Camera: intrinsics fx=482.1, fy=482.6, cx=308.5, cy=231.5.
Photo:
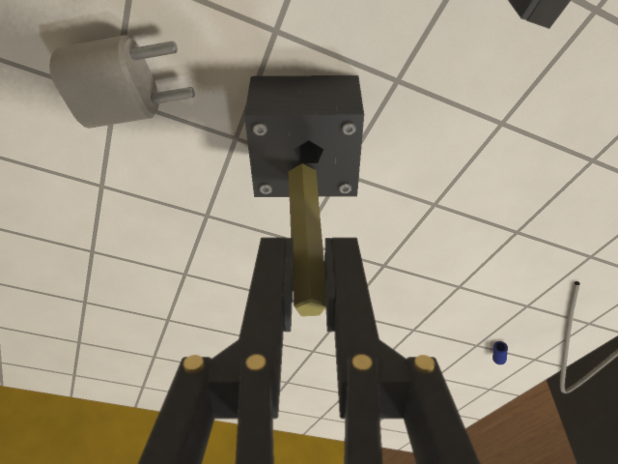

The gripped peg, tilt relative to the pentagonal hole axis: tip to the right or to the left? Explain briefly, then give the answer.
Tip at (302, 173)
50 mm back along its center line: (308, 274)
If it were straight, that would be at (300, 267)
The difference has a component of 7.7 px to the right
At about 2.93 px/mm, that's 7.7 / 2.93 = 2.6 mm
Its back end leans asin(2.6 / 50) = 3° that way, so its tip points to the left
=> left

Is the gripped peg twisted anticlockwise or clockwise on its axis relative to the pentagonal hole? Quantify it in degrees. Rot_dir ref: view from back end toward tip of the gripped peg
0°

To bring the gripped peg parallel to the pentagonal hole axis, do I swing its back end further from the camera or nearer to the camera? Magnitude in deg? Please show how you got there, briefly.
If it were straight, the gripped peg would be seen about 39° from end-on
It's seen about 44° from end-on
Its back end leans 44 - 39 = 5° further from the camera, so its tip points nearer to the camera
=> nearer, 5°

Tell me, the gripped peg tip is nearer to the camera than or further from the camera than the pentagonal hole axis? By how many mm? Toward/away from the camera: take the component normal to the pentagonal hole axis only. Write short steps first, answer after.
Tip at (302, 173), pentagonal hole at (308, 153)
Gap along the axis ≈ 0.6 mm
Pushed straight in, it lands at (302, 172)
Its miss has a component of 18.9 px further from the camera
Scale that way ≈ 1.97 px/mm
Offset = 18.9 / 1.97 = 9.6 mm
=> further, 9.6 mm

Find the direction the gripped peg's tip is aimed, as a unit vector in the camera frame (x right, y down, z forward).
[-0.05, -0.78, 0.63]

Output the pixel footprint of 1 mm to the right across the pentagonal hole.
2.5

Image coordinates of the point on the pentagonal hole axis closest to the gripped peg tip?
(308, 154)
